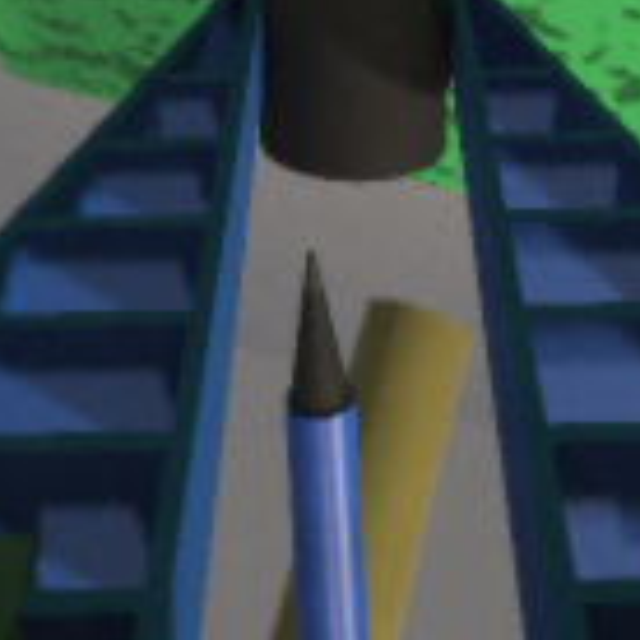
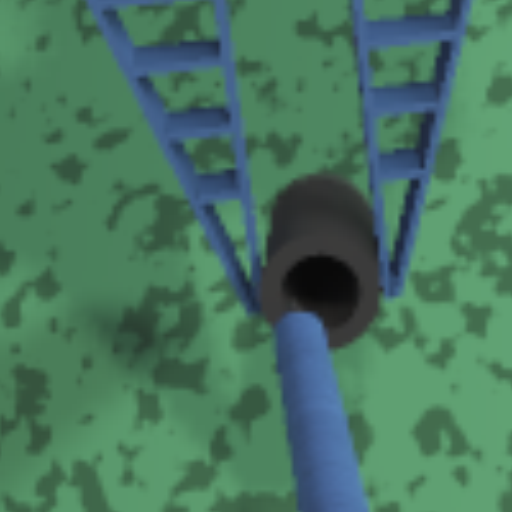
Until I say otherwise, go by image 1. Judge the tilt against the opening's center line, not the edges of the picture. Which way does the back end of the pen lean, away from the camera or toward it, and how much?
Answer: Away from the camera, 2 degrees.

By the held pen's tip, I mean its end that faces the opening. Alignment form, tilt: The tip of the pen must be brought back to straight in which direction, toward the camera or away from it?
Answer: The tip must be brought back 2° away from the camera.

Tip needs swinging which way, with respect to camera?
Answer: Away from the camera.

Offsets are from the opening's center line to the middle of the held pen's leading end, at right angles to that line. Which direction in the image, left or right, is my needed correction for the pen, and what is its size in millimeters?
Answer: Right, 4 mm

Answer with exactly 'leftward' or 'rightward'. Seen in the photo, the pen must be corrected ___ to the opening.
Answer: rightward

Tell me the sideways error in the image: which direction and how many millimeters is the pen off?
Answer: Left, 4 mm

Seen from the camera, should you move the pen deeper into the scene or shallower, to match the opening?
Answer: Deeper

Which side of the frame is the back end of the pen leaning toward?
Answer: Right

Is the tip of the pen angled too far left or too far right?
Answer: Too far left
